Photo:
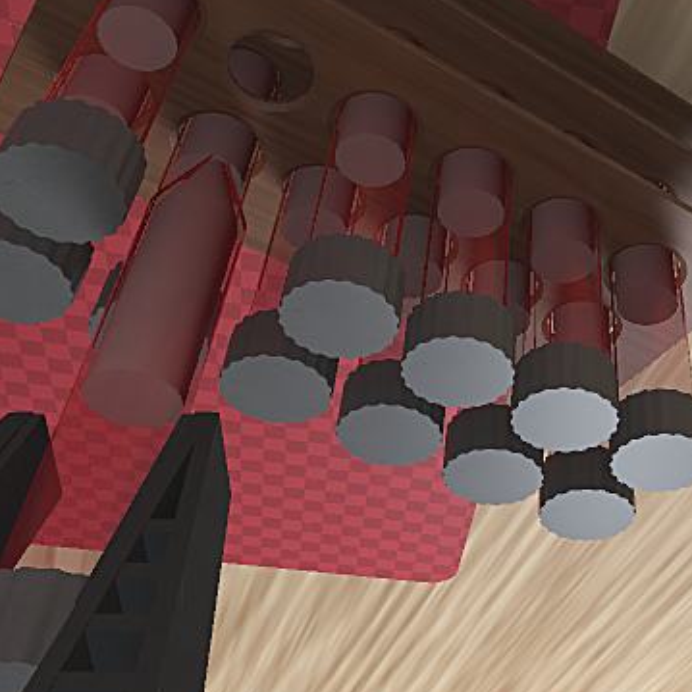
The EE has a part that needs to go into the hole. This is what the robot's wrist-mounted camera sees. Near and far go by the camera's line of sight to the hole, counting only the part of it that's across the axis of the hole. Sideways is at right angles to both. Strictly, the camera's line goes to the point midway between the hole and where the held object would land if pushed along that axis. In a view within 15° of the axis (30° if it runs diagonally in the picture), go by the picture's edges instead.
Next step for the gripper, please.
Shift the part 4 mm right and 3 mm toward the camera. Then guide it straight in.
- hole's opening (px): [269, 71]
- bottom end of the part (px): [217, 163]
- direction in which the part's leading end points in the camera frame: [0.00, -0.69, 0.73]
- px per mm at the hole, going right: 5.0
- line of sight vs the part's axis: 43 degrees
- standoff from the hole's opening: 28 mm
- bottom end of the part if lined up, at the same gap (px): [240, 158]
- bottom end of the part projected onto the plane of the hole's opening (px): [248, 76]
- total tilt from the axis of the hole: 0 degrees
